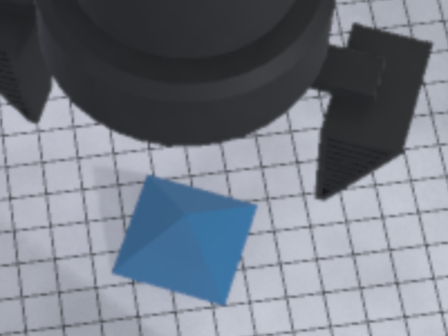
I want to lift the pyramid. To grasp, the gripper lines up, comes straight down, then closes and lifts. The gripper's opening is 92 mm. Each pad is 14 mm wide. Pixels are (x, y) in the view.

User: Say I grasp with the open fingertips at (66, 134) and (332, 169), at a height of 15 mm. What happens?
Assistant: The fingers miss it, and close on air.
